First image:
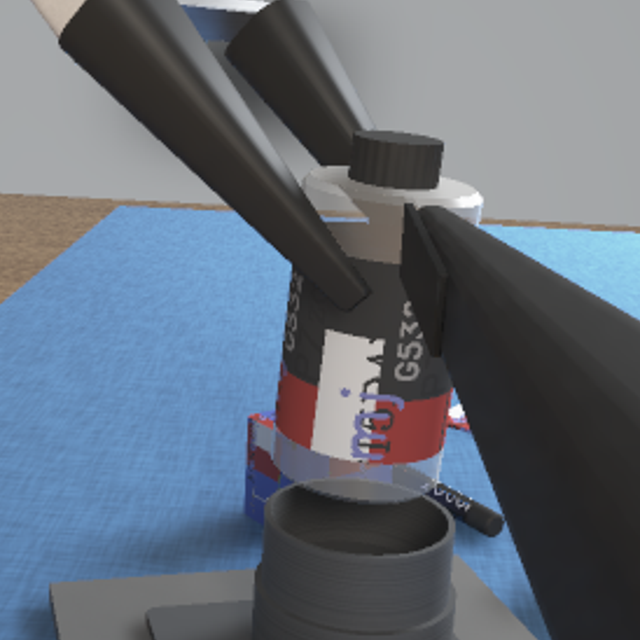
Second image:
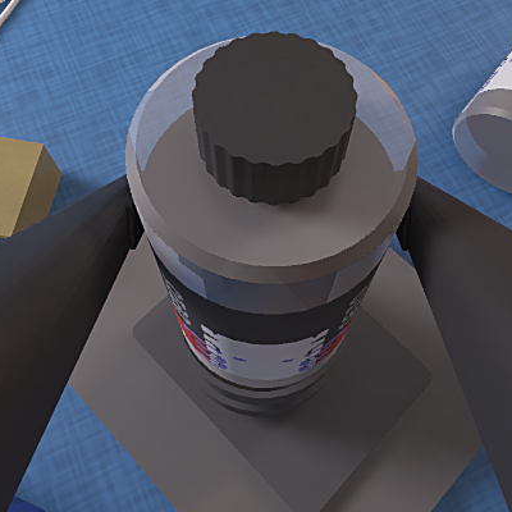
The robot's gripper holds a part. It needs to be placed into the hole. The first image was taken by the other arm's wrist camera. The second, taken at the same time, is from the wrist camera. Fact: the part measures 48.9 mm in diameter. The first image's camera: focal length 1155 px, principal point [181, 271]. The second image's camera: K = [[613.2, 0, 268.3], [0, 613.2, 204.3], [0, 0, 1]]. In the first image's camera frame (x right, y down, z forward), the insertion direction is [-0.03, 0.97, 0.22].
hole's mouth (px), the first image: [358, 514]
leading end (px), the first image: [353, 469]
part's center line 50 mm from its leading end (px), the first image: [375, 305]
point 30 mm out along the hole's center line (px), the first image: [365, 417]
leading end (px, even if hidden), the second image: [264, 302]
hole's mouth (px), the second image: [262, 305]
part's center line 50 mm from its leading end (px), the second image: [267, 229]
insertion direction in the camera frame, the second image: [-0.03, 0.39, 0.92]
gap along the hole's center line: 14 mm
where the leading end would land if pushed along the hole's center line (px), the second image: [263, 313]
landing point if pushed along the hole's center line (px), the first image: [350, 512]
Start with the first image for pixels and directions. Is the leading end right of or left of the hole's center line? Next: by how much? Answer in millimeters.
left, 3 mm
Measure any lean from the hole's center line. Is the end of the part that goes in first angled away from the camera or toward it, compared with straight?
away
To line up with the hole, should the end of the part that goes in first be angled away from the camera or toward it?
toward
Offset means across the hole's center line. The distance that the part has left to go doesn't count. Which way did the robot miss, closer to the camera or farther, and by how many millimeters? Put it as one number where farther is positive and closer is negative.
+1 mm
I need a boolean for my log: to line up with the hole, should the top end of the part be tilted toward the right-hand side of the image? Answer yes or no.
no
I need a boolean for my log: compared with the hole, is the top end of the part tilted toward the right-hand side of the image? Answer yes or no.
yes
